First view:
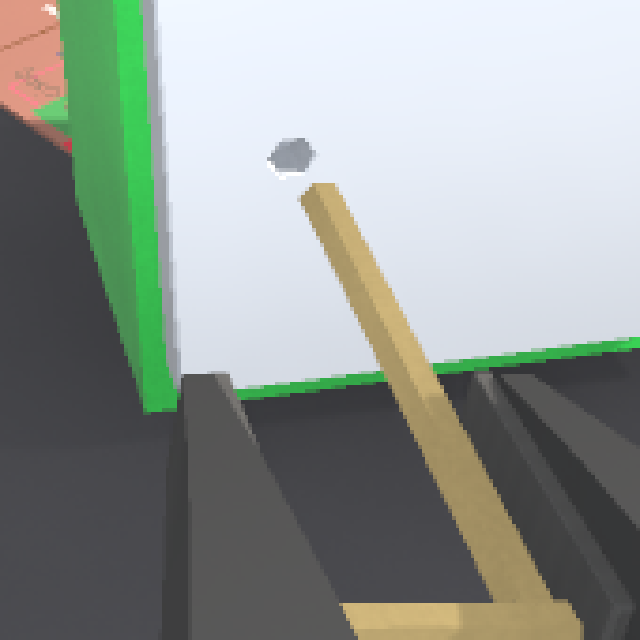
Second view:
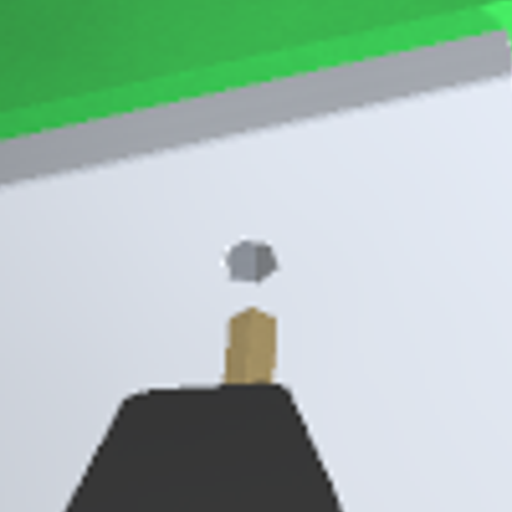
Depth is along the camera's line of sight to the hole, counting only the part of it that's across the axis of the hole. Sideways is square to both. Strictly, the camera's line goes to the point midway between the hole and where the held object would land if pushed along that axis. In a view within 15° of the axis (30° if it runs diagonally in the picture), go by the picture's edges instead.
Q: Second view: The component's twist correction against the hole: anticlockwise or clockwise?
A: The twist correction is anticlockwise.
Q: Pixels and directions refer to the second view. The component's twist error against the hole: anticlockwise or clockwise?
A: The twist error is clockwise.
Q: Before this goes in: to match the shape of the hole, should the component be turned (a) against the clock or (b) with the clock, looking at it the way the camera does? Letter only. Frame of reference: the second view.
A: a
